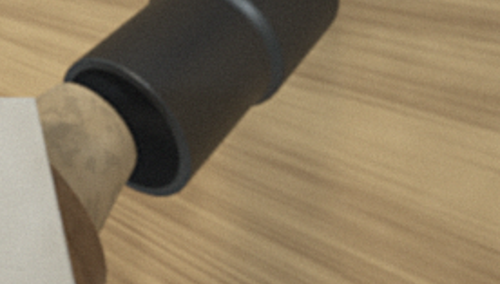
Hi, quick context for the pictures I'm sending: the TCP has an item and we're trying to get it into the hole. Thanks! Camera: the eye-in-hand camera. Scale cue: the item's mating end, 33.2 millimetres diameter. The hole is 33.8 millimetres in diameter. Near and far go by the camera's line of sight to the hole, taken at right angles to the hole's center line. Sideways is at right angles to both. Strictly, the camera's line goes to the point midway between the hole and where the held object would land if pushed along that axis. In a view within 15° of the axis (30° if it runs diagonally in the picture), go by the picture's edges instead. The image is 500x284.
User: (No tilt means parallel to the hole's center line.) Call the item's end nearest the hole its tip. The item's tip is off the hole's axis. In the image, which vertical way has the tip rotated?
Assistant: Up
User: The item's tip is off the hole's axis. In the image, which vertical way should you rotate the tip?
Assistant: Down
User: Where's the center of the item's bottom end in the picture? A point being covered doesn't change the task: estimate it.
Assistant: (88, 129)
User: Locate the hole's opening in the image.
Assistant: (120, 128)
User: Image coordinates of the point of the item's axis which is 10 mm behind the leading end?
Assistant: (64, 156)
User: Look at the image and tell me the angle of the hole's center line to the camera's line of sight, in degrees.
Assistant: 55
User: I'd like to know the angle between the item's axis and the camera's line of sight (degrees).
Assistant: 57
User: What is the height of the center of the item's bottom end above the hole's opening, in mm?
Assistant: 7.3
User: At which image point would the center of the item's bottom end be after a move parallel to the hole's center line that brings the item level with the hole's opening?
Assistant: (106, 113)
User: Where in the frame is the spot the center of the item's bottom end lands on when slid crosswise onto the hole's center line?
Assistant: (102, 145)
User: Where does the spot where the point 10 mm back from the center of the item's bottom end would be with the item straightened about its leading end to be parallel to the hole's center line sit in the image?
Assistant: (62, 154)
